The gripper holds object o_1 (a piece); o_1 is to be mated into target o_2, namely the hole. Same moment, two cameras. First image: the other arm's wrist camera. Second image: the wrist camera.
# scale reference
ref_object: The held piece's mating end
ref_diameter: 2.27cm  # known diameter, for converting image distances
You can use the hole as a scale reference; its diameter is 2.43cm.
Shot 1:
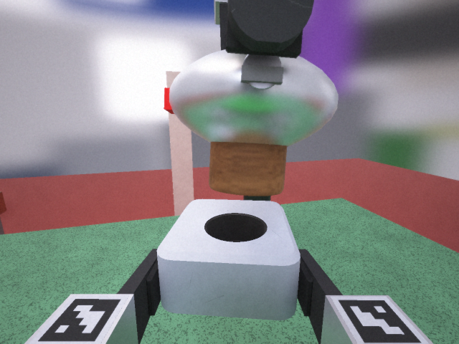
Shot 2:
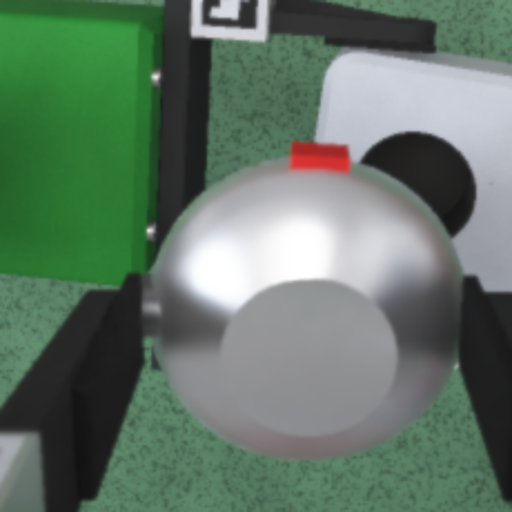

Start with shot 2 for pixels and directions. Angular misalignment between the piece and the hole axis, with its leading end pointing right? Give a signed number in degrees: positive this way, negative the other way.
-8
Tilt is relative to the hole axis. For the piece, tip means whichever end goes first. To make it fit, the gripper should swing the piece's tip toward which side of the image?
Right
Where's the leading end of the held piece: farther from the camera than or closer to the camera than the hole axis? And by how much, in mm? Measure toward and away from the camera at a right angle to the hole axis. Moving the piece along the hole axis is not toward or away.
Farther, 3.7 mm
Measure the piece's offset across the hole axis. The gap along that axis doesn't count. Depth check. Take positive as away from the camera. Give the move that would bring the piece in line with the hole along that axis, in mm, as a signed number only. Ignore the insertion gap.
-3.7
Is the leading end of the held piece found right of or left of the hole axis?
Left
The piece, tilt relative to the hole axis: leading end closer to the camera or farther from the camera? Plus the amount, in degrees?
Closer, 3 deg
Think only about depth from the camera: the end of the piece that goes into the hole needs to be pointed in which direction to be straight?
Away from the camera
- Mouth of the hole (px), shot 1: (235, 225)
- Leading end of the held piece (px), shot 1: (245, 188)
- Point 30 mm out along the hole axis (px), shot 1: (236, 153)
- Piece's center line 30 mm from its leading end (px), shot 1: (251, 87)
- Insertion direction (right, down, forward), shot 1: [0.00, 0.97, 0.23]
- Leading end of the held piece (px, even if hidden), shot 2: (307, 232)
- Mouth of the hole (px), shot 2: (413, 191)
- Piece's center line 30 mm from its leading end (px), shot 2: (308, 328)
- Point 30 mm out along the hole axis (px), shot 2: (416, 250)
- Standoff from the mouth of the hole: 21.9 mm
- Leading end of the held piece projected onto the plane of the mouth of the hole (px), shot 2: (320, 193)
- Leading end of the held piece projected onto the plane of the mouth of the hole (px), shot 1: (244, 252)
